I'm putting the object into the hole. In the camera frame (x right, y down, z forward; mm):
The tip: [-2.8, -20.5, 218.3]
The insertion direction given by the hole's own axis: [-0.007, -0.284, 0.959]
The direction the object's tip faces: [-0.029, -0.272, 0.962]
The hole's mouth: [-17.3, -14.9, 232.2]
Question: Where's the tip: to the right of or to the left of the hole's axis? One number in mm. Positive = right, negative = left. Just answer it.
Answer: 14.5
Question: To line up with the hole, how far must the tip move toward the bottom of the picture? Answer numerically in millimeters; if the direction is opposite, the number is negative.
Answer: 9.2
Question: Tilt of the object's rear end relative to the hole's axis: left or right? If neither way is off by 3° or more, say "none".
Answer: none
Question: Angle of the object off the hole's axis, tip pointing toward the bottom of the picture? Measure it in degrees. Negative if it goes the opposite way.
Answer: 1
